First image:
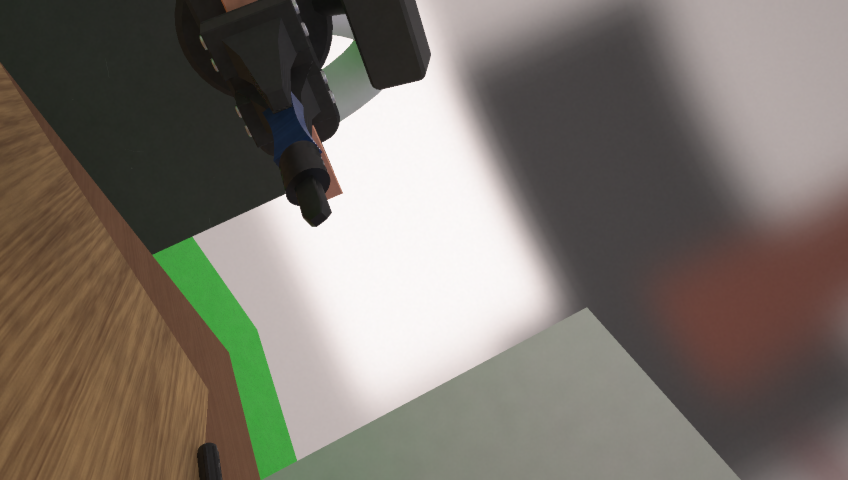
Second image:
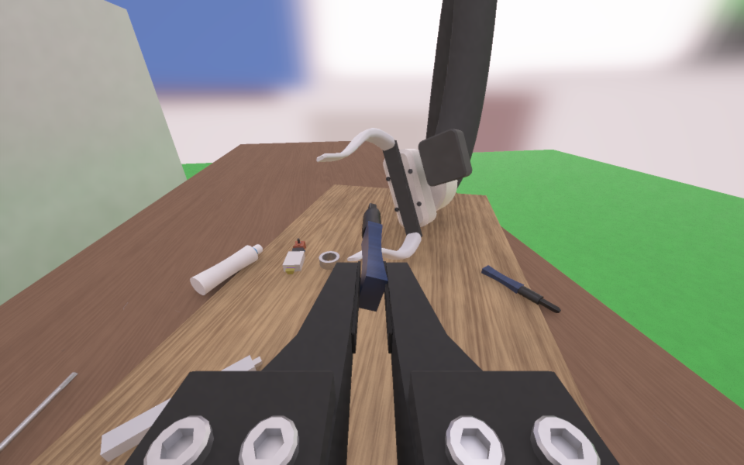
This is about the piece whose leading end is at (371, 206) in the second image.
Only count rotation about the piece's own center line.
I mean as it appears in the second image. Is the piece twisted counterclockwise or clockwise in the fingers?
clockwise
